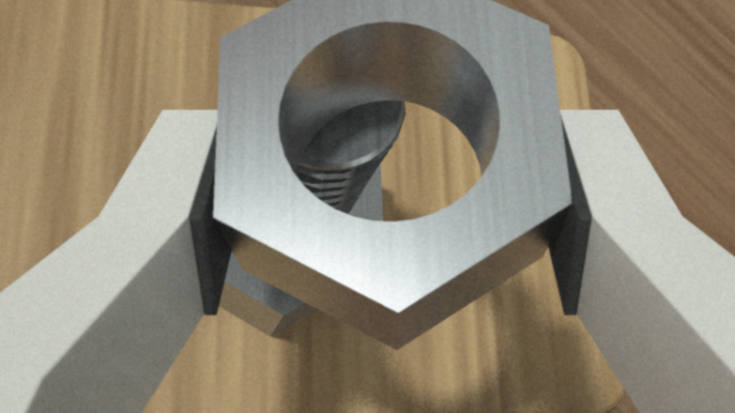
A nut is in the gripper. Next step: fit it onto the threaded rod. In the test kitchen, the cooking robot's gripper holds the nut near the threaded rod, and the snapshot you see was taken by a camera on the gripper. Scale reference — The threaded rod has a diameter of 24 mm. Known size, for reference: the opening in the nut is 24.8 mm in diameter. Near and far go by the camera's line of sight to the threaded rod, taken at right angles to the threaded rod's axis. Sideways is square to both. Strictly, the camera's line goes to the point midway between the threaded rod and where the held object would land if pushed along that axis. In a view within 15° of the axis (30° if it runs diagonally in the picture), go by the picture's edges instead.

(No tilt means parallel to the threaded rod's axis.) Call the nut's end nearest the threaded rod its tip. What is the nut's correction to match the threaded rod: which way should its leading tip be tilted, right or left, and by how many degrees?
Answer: Left, 13 degrees
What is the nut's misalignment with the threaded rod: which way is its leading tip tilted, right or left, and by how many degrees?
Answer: Right, 13 degrees
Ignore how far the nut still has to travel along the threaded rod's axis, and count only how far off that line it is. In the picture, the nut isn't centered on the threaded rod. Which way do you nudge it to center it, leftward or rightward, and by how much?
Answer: Leftward, 13.4 mm
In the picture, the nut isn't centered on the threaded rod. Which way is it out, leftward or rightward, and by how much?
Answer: Rightward, 13.4 mm
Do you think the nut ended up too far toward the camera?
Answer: Yes
